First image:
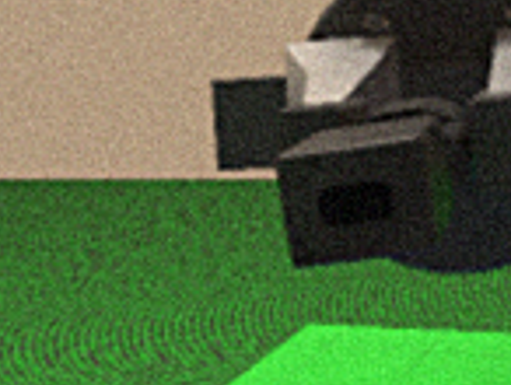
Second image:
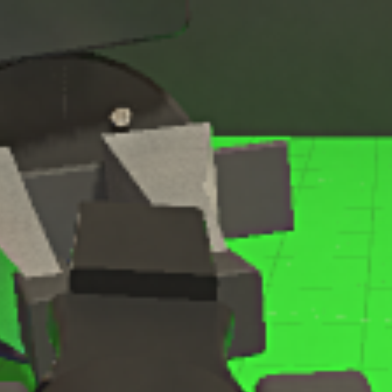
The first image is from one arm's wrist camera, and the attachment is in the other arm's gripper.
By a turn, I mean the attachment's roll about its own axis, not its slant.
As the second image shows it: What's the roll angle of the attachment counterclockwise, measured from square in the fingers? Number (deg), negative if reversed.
-5
